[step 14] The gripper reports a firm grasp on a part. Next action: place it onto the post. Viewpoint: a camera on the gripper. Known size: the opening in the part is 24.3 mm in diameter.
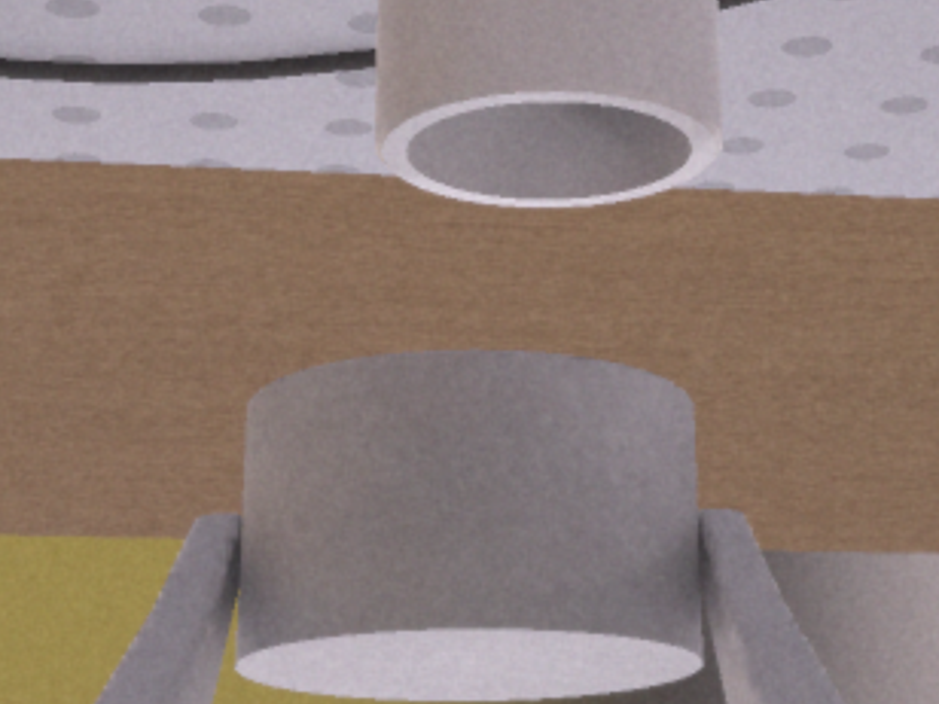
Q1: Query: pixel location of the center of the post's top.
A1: (549, 153)
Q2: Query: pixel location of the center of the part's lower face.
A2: (471, 408)
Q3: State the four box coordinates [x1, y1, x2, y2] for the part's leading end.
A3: [246, 348, 691, 459]
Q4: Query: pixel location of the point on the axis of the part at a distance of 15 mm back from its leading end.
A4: (470, 652)
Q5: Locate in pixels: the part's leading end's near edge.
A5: (467, 348)
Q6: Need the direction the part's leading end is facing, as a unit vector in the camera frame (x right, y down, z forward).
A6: [-0.01, -0.90, 0.43]
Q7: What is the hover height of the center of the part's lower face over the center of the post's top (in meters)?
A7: 0.0183 m
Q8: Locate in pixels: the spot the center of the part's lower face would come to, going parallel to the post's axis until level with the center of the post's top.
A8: (472, 136)
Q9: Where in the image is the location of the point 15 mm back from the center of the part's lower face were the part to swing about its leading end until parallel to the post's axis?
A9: (470, 652)
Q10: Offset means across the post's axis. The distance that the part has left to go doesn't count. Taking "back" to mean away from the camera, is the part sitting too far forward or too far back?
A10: too far forward
